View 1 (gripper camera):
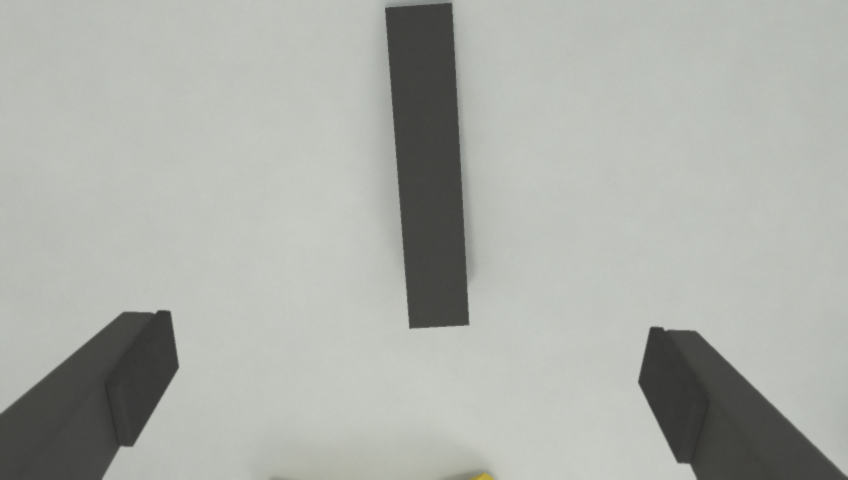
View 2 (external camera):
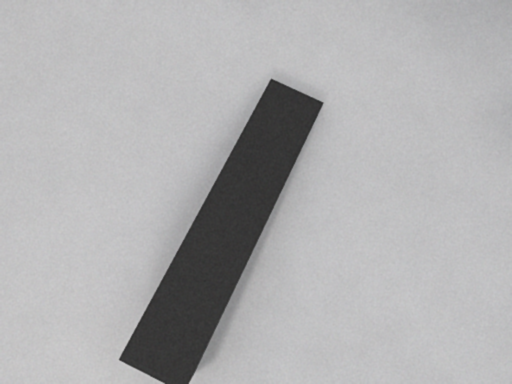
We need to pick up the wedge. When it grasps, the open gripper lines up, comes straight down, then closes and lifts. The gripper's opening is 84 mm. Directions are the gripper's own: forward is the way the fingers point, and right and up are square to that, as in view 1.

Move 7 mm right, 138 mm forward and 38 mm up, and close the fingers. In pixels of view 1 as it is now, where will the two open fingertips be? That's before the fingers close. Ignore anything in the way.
[321, 26] and [559, 35]

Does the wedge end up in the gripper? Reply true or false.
false

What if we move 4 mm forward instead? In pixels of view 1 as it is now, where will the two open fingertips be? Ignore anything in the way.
[183, 327] and [636, 342]

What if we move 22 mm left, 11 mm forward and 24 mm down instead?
[104, 403] and [503, 416]

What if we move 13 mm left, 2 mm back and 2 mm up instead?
[93, 331] and [574, 347]

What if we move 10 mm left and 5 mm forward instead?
[131, 323] and [582, 338]

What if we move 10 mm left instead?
[118, 336] and [586, 352]

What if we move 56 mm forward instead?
[253, 216] and [575, 228]

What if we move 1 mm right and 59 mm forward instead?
[259, 212] and [577, 224]

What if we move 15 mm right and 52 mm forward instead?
[310, 225] and [639, 236]
